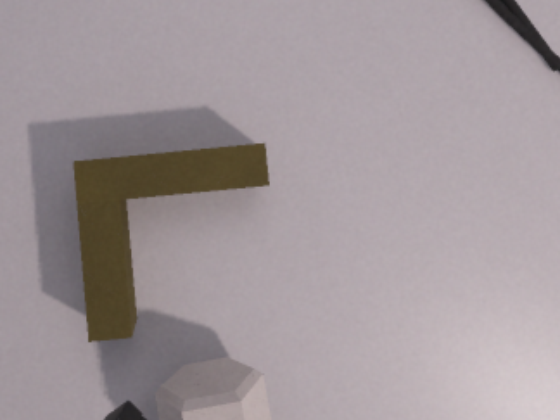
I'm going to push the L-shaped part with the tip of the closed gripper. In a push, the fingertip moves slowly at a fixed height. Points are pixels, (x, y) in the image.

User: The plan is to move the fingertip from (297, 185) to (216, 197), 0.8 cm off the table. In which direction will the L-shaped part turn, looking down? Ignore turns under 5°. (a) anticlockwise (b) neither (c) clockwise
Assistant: b
